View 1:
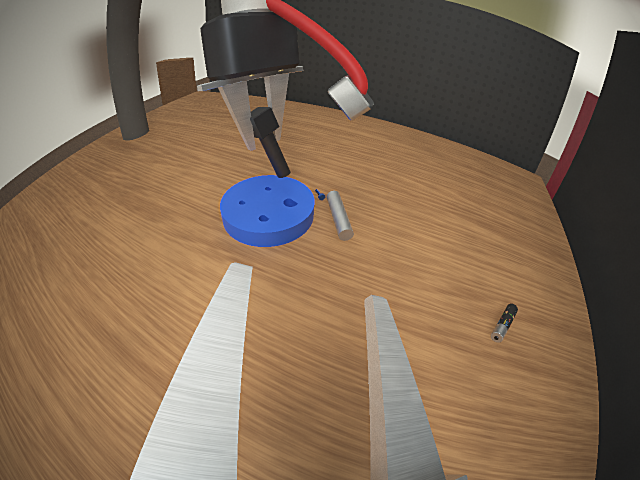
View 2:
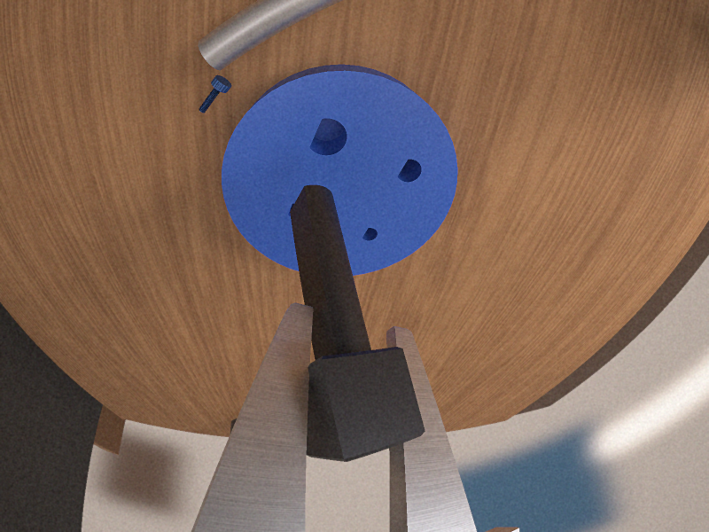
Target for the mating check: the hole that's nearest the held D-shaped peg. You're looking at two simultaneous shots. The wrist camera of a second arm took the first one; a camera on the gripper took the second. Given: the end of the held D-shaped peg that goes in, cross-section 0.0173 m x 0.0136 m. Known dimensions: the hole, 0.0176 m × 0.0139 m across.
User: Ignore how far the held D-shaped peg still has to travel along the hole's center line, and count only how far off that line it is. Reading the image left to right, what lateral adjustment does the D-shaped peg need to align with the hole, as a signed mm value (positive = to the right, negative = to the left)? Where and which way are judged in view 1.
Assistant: +7.5 mm

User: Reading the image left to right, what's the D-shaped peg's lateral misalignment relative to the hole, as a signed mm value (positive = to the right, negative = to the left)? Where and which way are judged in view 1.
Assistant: -7.5 mm

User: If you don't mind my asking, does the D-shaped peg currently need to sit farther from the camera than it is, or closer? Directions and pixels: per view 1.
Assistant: closer

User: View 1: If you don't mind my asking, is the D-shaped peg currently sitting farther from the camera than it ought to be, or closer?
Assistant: farther

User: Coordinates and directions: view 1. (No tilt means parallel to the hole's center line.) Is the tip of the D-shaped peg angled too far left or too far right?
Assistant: Too far right
